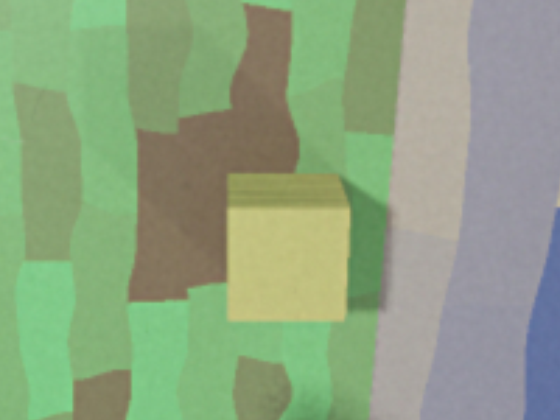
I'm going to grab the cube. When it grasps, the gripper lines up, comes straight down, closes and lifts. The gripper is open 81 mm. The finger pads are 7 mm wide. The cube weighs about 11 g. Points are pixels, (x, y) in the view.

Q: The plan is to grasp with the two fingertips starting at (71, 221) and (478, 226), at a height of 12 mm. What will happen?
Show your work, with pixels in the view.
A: Way in: clear.
The fingers overlap it by 11 mm from their tips.
Width at the pads: 22 mm
Once gripped, the pads press on it head-on.
Weight: about 11 g
Center of mass: (284, 244), 5 mm horizontally from the middle of where it's gripped
The pads can hold that.
Answer: It's held firmly, and lifts cleanly.
